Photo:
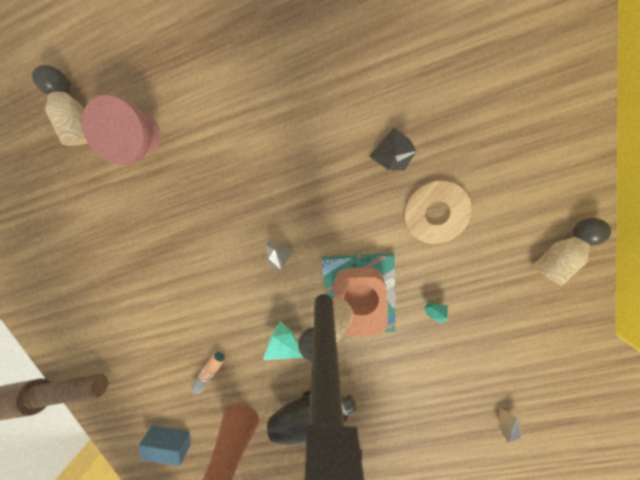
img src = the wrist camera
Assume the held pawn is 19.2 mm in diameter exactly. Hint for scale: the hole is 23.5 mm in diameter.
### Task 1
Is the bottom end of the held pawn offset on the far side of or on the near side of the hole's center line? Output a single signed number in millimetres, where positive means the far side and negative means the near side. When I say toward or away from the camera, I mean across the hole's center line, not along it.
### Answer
1

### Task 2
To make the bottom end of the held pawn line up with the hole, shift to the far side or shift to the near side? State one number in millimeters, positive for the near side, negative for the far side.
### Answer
1

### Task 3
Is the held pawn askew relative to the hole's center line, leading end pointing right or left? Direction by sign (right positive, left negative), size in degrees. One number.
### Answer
19

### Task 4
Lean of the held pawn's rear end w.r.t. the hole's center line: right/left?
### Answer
Left

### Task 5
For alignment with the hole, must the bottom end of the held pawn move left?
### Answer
No

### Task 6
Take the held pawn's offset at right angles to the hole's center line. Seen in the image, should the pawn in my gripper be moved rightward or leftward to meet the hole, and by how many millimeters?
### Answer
Rightward, 15 mm

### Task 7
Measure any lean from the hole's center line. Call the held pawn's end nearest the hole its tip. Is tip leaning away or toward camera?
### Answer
away

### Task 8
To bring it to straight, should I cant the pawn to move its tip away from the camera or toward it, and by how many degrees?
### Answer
Tip toward the camera, 4°
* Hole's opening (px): (361, 300)
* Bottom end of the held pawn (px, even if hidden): (339, 311)
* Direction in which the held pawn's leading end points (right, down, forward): [0.41, -0.24, 0.88]
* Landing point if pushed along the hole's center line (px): (339, 301)
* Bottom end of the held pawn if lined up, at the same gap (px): (362, 310)
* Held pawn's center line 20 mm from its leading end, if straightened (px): (338, 331)
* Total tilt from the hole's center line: 20°
